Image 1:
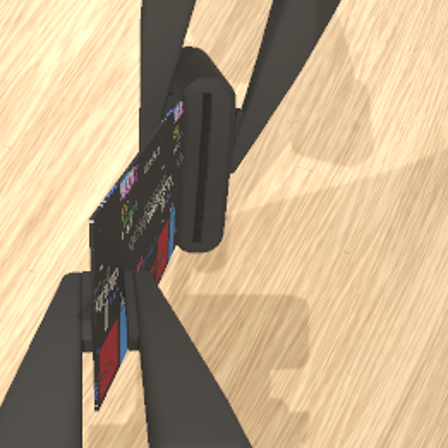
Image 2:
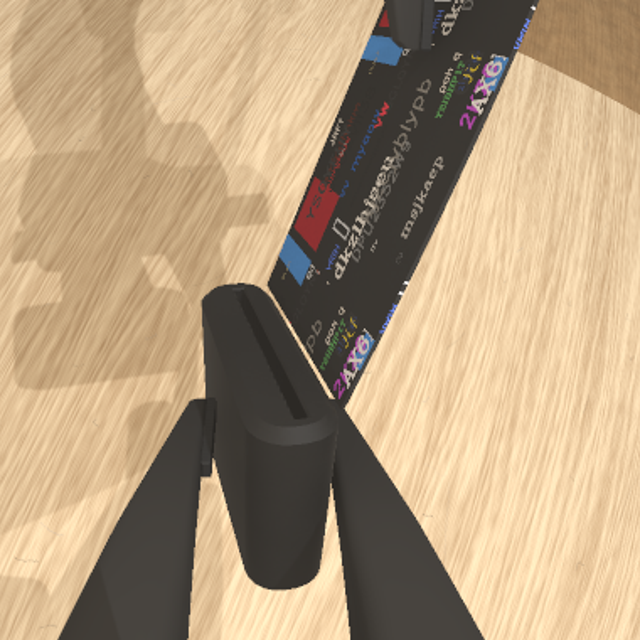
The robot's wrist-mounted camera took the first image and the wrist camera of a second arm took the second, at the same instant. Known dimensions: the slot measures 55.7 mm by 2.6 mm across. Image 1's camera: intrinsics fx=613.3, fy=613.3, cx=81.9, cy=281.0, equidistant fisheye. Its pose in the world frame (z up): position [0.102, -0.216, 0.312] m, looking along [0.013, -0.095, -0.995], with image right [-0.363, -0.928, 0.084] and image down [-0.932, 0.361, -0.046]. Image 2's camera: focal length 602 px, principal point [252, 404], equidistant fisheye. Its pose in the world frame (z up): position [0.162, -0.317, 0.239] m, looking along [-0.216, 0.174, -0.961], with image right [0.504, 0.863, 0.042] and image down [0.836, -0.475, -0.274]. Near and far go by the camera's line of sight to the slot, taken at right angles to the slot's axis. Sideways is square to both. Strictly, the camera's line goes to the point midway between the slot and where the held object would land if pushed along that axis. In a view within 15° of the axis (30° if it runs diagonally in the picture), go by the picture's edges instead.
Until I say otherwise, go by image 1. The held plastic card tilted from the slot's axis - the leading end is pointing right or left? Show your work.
Leading end at [180, 171]
50 mm back along its center line: [139, 246]
If it were straight, that would be at [206, 252]
The difference has a component of 60.9 px left
At about 3.78 px/mm, that's 60.9 / 3.78 = 16.1 mm
Its back end leans asin(16.1 / 50) = 19° that way, so its leading end points right
Answer: Right
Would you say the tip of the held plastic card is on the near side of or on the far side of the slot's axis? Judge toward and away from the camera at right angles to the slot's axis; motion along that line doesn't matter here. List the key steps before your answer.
Image 1: leading end at [180, 171], slot at [202, 172]
Image 2: leading end at [299, 337], slot at [264, 341]
Let g be the gap along the axis, d the offset away from image 1's camera, and s the offset to the right in image 1
s ≈ -6.8 mm
In image 1 it looks -3.1 mm out along the axis: 0.46 g + 0.89 d + 0.03 s = -3.1
In image 2 it looks 1.0 mm out along the axis: 0.87 g + 0.41 d - 0.29 s = 1.0
Solving: g = 0.6 mm, d = -3.5 mm
Answer: Near side
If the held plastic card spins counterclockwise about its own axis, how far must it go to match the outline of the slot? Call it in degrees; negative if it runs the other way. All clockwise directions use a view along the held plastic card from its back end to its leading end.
-1
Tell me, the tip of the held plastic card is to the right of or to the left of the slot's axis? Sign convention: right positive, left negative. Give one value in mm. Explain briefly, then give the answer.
Leading end at [180, 171], slot at [202, 172]
Gap along the axis ≈ 0.5 mm
Pushed straight in, it lands at [180, 171]
Its miss has a component of 20.3 px left
Scale that way ≈ 2.98 px/mm
Offset = 20.3 / 2.98 = 6.8 mm
Answer: -6.8
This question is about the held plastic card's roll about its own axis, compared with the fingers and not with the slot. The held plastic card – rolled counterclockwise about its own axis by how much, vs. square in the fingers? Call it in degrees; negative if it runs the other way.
0
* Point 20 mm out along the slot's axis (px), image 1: [213, 200]
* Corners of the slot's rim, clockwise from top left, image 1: [203, 93], [211, 93], [200, 243], [193, 243]
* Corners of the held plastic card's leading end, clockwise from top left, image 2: [267, 287], [271, 288], [341, 405], [337, 405]
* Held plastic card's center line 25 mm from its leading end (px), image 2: [344, 234]
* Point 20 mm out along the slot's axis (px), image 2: [266, 256]
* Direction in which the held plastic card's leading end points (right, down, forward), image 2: [-0.35, 0.80, 0.49]
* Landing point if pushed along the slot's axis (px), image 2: [299, 339]
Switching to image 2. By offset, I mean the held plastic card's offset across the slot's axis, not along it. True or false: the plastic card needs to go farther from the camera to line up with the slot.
False
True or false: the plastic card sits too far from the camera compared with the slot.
True
